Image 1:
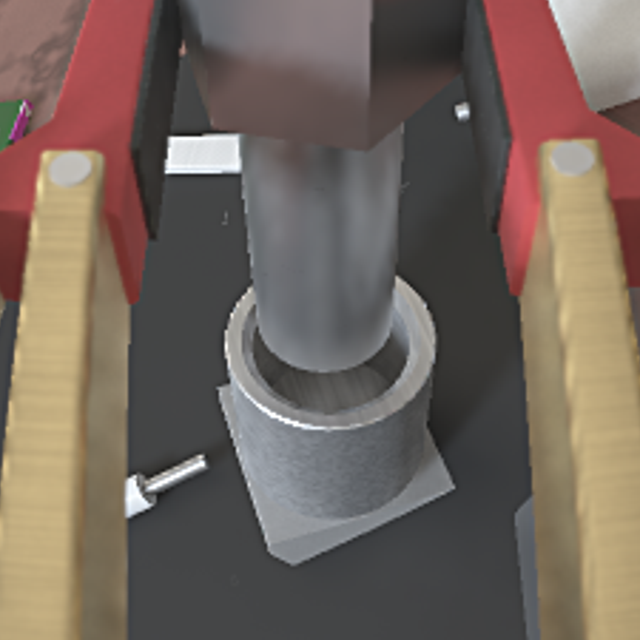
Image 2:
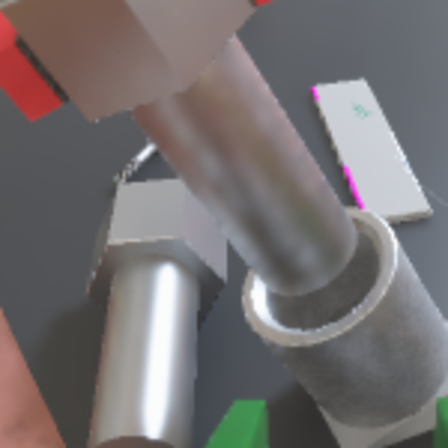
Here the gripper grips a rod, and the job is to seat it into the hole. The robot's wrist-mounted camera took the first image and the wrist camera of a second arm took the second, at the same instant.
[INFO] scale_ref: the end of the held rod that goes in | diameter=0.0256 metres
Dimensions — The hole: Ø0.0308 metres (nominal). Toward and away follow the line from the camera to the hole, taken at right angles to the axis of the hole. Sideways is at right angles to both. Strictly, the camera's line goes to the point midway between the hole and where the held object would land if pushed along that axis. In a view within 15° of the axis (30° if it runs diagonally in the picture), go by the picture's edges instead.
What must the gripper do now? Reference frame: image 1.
It's lined up and straight, so push it straight in.
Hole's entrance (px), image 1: (330, 337)
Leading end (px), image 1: (324, 315)
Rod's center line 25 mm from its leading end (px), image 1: (322, 232)
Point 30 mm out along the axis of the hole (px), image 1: (329, 242)
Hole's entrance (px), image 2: (316, 272)
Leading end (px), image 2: (306, 251)
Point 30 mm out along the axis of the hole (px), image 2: (259, 191)
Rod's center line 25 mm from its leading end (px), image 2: (257, 181)
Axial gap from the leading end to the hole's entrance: 7.8 mm
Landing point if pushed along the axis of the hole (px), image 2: (320, 270)
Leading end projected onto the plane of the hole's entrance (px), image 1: (325, 337)
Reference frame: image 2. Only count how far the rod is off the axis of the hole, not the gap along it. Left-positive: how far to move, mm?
1.0 mm
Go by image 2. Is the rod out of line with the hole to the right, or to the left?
right
